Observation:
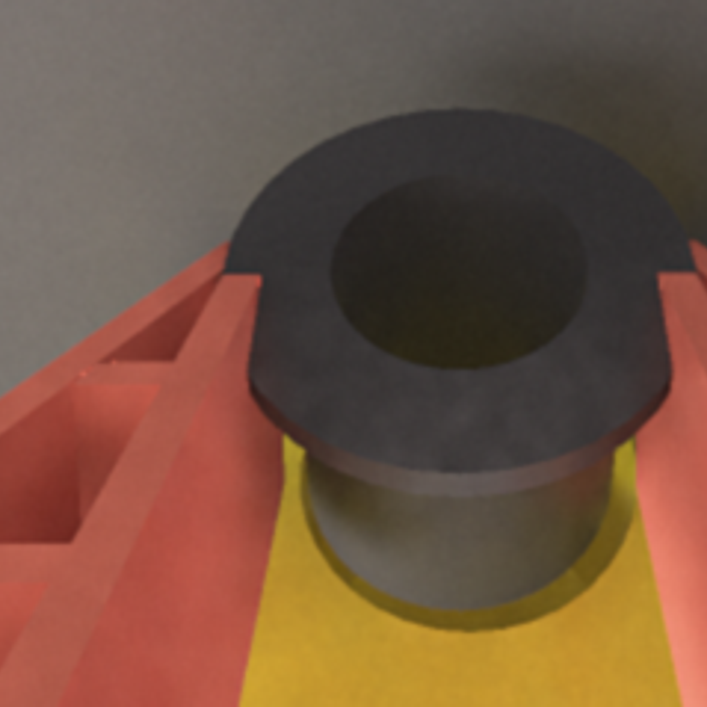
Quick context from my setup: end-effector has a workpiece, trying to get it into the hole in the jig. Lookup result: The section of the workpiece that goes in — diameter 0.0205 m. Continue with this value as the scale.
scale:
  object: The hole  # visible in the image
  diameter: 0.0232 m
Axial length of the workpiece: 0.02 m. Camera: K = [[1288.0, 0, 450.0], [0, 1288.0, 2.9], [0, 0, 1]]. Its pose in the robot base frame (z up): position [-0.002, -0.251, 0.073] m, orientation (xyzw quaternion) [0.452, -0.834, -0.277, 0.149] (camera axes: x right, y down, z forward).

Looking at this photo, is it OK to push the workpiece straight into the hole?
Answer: Yes. It's lined up and straight, so slide it straight in.

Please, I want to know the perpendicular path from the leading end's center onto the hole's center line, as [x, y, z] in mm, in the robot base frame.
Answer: [-0.3, -0.5, -0.7]

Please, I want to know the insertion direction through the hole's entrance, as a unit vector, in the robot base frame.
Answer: [-0.84, 0.54, 0.00]

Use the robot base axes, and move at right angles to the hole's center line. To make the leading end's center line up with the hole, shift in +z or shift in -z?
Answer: -z

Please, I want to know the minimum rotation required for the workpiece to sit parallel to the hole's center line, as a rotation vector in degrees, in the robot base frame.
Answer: [0, 0, 0]

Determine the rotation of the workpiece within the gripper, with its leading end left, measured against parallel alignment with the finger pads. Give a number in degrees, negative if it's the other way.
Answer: 0

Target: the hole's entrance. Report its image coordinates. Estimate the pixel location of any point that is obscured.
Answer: (468, 466)

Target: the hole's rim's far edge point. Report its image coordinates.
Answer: (467, 331)

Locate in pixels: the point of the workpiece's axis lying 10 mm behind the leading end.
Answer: (459, 368)

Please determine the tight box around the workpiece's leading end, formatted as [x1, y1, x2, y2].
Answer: [308, 341, 612, 608]

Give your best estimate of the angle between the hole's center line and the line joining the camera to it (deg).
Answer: 34

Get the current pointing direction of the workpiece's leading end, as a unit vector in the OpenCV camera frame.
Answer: [0.01, 0.80, 0.59]

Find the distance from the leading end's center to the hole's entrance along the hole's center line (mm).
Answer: 1.4

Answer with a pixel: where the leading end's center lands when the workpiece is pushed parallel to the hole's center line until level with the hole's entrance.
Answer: (460, 474)

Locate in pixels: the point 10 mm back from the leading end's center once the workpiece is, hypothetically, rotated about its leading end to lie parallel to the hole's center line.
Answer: (459, 369)
